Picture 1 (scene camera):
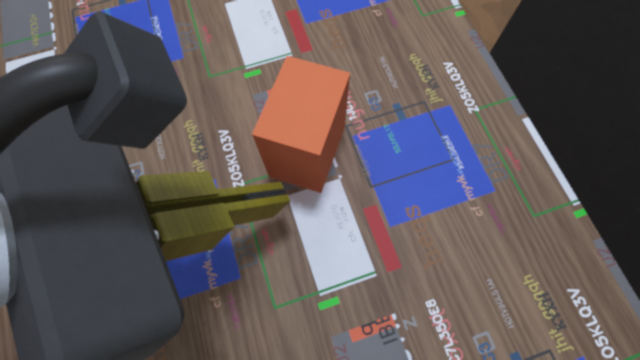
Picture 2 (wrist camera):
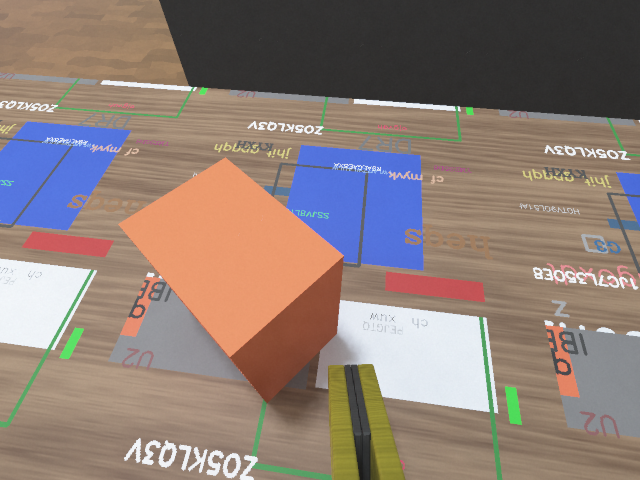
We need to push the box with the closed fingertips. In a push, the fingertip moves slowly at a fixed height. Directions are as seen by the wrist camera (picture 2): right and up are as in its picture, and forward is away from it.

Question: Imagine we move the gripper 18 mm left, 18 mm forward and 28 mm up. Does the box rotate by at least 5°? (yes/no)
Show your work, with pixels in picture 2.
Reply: The push goes from (350, 393) to (302, 304).
In picture 2, it goes mostly up.
The center of mass is at (247, 288).
The push's line passes right of the center of mass.
Pushing up, right of the center of mass, turns it counterclockwise.
Answer: yes

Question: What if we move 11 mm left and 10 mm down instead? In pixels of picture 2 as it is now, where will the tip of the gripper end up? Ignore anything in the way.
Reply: (320, 422)

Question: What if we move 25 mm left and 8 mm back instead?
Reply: (276, 403)

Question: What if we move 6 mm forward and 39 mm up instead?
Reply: (349, 279)

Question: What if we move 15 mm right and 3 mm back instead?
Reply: (396, 396)
